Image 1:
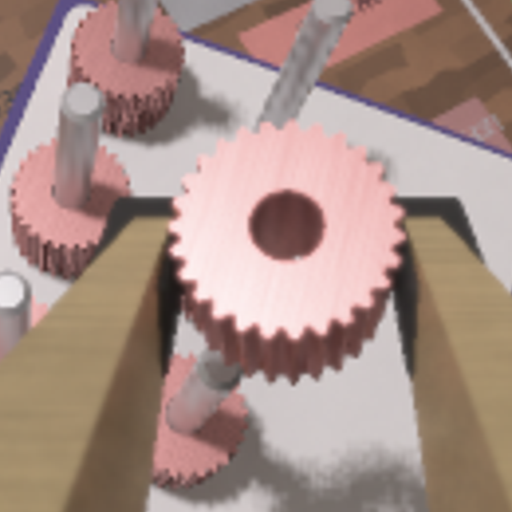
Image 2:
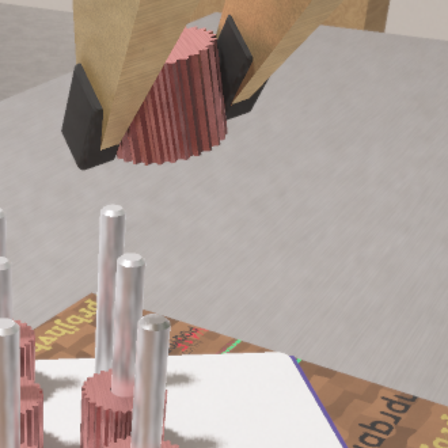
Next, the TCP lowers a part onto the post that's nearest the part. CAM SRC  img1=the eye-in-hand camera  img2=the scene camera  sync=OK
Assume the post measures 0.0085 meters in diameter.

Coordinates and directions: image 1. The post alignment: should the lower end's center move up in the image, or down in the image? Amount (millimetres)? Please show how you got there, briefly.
Lower end at [287, 286], post at [221, 366]
Gap along the axis ≈ 47.3 mm
Pushed straight on, it lands at [226, 366]
Its miss has a component of 0.3 px up in the image
Scale that way ≈ 5.62 px/mm
Offset = 0.3 / 5.62 = 0.1 mm
Final answer: 0.1 mm down

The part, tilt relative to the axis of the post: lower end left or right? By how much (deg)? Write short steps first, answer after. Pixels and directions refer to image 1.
Lower end at [287, 286]
20 mm back along its center line: [287, 232]
If it were straight, that would be at [324, 236]
The difference has a component of 36.9 px left
At about 8.3 px/mm, that's 36.9 / 8.3 = 4.4 mm
Its top leans asin(4.4 / 20) = 13° that way, so its lower end points right
Final answer: 13° right
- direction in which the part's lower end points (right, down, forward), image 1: [0.00, 0.37, 0.93]
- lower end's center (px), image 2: [169, 140]
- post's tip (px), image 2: [154, 318]
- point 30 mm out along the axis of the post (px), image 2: [162, 209]
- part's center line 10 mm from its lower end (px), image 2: [163, 99]
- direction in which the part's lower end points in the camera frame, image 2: [0.20, 0.81, 0.55]
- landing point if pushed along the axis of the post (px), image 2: [157, 318]
